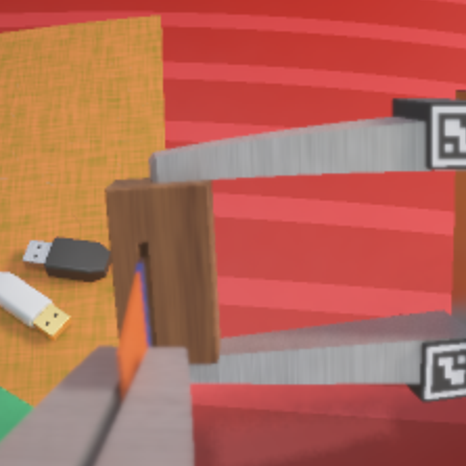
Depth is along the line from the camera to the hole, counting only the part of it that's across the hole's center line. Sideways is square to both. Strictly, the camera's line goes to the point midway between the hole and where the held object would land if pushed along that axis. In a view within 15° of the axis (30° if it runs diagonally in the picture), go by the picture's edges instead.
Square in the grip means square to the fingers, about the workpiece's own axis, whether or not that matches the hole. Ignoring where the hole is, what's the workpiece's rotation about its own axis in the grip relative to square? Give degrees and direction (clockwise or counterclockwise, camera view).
5° counterclockwise

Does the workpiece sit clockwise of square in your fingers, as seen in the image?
No

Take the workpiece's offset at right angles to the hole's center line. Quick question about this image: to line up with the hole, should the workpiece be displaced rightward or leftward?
It should be displaced leftward.

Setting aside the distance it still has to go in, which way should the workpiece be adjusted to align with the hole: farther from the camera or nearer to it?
Farther

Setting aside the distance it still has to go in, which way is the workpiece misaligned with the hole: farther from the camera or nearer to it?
Nearer

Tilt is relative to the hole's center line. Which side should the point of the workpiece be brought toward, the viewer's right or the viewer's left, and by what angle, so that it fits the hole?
The viewer's right, 4°

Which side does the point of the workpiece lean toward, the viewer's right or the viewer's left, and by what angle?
The viewer's left, 4°
